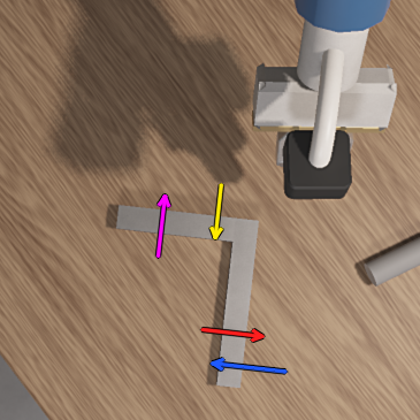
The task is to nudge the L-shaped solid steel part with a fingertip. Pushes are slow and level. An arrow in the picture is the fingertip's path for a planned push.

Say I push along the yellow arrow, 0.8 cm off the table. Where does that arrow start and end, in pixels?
From (221, 185) to (215, 237)

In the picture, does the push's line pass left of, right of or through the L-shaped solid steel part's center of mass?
Through it

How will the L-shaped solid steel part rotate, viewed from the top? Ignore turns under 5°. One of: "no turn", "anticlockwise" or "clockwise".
no turn
